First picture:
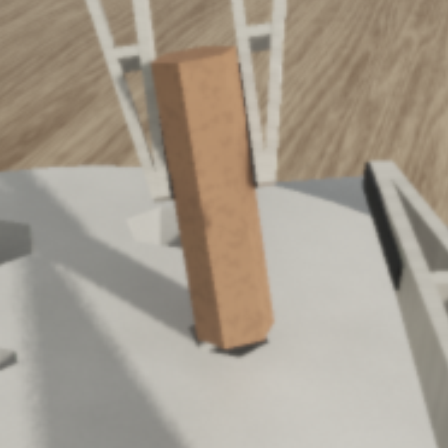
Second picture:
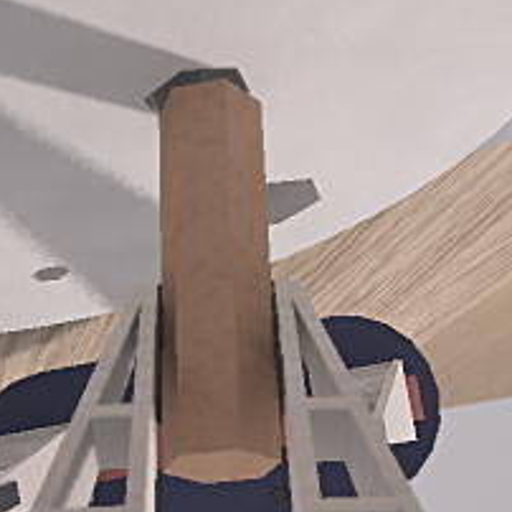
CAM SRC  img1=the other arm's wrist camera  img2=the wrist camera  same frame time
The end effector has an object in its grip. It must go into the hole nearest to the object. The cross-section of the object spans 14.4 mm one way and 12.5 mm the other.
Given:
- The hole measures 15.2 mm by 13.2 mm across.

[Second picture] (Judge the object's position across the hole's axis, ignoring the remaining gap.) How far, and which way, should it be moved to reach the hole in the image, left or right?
1.1 mm left
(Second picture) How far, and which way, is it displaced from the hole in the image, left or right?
1.1 mm right
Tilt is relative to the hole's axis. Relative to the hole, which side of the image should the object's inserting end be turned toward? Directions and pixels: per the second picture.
Left
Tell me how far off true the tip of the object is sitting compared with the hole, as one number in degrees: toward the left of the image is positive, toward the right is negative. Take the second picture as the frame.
-10°
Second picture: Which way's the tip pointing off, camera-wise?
Away from the camera.
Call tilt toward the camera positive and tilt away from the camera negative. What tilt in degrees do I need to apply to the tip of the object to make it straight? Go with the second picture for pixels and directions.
+8°
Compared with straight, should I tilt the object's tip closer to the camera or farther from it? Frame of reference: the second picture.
Closer to the camera.
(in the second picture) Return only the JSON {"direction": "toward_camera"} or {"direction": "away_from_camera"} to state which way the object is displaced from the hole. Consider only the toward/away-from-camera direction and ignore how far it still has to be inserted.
{"direction": "away_from_camera"}
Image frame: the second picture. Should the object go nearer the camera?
Yes
